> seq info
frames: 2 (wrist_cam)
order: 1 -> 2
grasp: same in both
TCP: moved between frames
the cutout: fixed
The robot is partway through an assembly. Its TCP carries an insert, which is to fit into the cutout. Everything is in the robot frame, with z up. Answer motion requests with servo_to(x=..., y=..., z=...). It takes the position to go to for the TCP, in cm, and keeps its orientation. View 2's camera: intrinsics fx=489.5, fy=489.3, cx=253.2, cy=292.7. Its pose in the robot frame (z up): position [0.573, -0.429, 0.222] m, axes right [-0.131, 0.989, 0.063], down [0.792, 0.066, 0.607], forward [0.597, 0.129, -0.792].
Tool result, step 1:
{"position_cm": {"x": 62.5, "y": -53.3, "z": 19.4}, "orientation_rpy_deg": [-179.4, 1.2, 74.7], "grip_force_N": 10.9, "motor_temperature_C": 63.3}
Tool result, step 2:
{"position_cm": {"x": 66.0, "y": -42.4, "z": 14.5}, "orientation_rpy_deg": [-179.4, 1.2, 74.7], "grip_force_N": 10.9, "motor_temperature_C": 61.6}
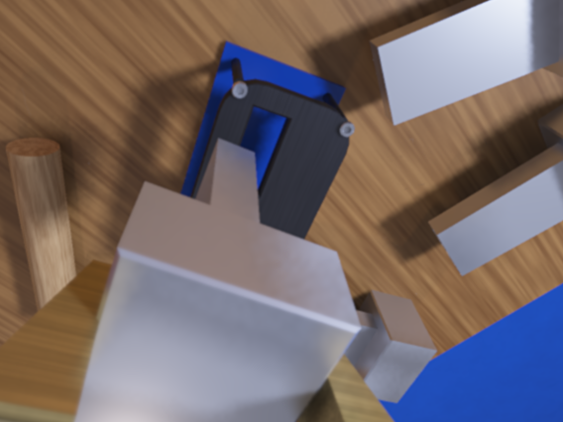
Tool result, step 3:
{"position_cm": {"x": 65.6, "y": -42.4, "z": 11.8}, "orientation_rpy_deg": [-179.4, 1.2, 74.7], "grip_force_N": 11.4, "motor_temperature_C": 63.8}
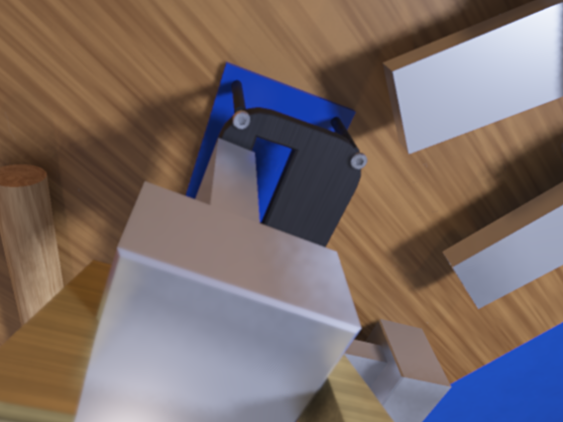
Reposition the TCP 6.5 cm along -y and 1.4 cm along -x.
servo_to(x=64.2, y=-48.9, z=11.8)
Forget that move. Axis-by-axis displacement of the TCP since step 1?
{"x": 3.1, "y": 10.9, "z": -7.6}
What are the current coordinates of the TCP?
{"x": 65.6, "y": -42.4, "z": 11.8}
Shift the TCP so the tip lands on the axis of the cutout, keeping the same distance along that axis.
servo_to(x=65.6, y=-40.7, z=11.8)
